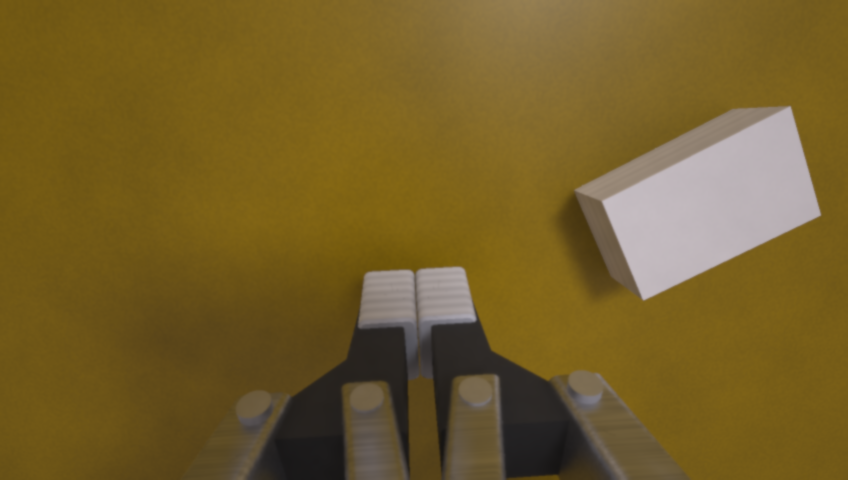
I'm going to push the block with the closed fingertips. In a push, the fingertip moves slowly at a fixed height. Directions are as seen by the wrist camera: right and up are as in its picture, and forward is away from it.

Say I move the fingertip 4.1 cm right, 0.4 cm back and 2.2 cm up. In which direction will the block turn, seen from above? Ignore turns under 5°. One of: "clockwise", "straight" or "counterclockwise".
clockwise

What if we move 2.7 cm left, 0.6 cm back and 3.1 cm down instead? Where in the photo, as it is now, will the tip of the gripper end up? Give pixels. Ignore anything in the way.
(279, 459)
